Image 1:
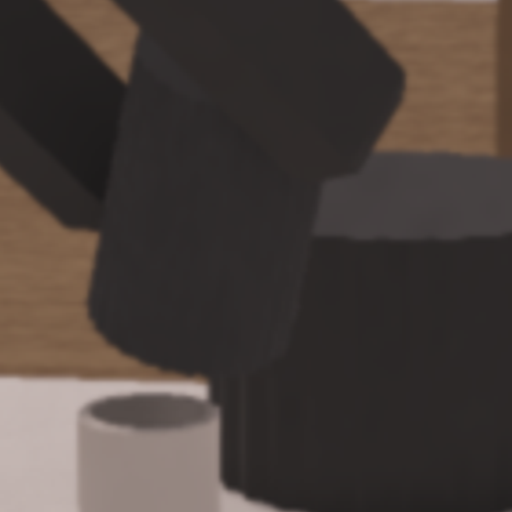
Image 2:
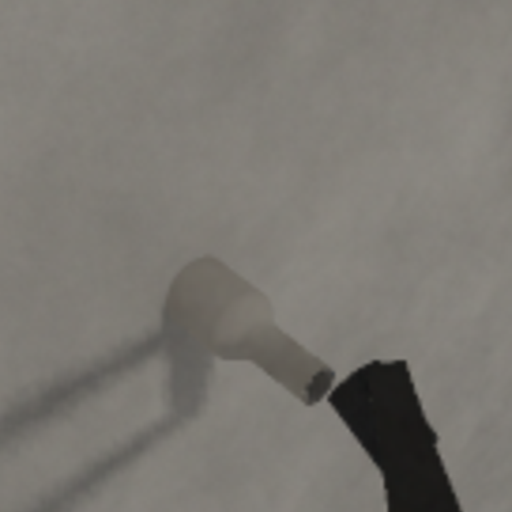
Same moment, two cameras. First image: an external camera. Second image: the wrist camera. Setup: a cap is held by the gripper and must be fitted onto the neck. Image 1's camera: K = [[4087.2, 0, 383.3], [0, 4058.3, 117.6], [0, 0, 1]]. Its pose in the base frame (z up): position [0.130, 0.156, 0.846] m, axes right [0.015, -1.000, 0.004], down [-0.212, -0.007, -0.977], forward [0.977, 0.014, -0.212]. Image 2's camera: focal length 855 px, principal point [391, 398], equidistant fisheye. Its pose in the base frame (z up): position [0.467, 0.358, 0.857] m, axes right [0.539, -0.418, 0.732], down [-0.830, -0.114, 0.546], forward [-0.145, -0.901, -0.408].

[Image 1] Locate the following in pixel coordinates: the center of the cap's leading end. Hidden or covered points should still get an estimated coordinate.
[188, 318]

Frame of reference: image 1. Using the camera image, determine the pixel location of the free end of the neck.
[148, 411]

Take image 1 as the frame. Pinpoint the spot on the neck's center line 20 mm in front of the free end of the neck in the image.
[145, 156]

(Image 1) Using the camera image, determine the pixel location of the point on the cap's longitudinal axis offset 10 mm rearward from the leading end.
[210, 211]

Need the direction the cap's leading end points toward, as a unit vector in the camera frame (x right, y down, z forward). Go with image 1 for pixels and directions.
[-0.19, 0.85, 0.50]

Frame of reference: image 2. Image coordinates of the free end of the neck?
[319, 387]

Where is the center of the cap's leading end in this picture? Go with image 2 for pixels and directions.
[354, 380]

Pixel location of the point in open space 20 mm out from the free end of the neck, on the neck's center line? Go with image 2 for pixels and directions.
[378, 433]

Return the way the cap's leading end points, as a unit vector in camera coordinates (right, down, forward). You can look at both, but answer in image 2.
[-0.60, -0.78, 0.17]

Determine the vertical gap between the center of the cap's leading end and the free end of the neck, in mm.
5.7

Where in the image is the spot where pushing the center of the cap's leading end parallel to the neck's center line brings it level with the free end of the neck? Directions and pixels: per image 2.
[337, 368]

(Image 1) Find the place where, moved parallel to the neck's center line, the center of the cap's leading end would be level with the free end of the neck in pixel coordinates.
[188, 389]

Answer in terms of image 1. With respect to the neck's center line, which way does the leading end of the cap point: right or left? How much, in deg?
10 degrees left

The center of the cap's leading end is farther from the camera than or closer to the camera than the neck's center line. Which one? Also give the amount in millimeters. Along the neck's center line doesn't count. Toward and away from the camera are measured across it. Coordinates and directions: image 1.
5.8 mm farther

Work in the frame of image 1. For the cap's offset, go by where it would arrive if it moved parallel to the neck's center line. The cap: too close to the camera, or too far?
Too far

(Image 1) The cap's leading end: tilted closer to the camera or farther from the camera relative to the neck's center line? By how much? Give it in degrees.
19 degrees farther

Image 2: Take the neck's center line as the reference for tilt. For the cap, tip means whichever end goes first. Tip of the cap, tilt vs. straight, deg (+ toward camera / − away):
15°
